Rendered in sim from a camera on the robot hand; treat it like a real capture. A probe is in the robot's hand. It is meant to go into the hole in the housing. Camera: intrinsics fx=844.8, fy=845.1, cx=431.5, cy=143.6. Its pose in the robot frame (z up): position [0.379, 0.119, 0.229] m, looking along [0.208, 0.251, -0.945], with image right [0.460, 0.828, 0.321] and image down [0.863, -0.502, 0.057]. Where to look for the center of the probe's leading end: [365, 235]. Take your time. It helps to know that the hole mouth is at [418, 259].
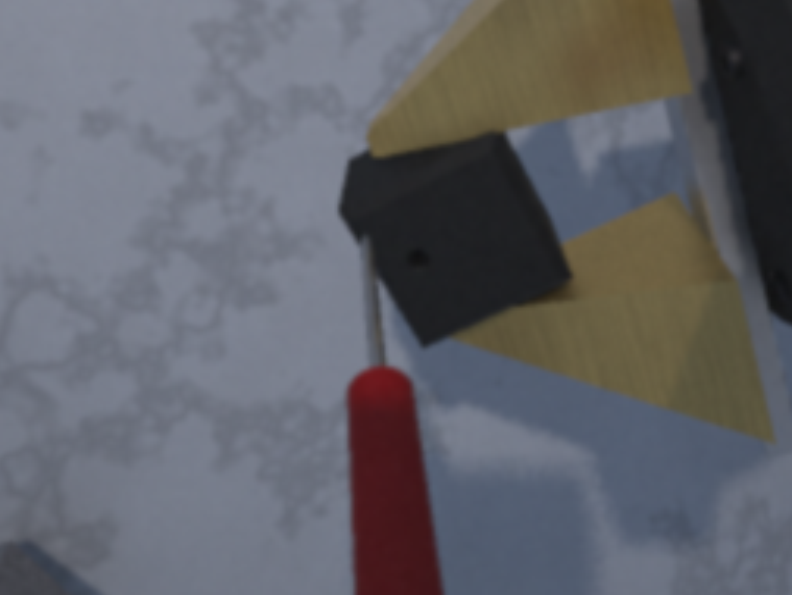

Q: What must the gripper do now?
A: Tilt the probe's tail end 6° left and 5° towards the camera, pivoting on its tip. Move the probe 8 mm right and 6 mm away from the camera. Then guide it straight in.
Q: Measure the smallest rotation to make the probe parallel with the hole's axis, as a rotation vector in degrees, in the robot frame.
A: [3, -6, -3]
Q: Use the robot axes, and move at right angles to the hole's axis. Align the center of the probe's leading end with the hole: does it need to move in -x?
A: no
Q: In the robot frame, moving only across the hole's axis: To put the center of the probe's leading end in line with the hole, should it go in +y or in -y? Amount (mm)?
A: +y, 4 mm
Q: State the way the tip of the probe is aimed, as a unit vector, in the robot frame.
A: [-0.21, 0.33, -0.92]
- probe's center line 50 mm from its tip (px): [393, 539]
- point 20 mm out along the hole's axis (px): [419, 334]
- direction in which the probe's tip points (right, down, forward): [-0.12, -0.40, 0.91]
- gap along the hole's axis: 4 mm
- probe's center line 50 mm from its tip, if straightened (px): [333, 501]
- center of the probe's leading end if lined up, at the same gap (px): [418, 274]
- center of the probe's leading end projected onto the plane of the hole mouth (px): [367, 221]
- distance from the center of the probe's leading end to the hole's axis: 9 mm
